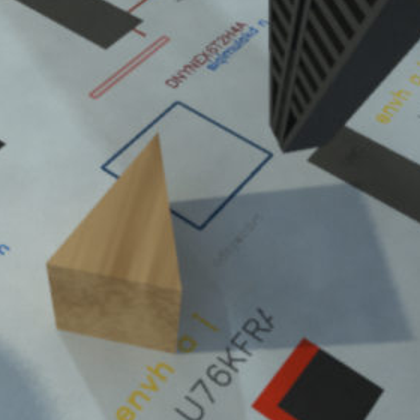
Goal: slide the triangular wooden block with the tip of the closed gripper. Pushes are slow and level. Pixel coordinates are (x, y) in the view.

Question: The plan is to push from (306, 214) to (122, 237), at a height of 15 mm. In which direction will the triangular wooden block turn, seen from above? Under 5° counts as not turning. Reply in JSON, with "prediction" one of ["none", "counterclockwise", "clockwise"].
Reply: {"prediction": "counterclockwise"}

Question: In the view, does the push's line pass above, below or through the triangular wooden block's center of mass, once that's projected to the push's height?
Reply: Above it

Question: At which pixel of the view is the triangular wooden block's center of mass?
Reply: (130, 259)

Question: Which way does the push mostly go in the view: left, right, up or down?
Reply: left
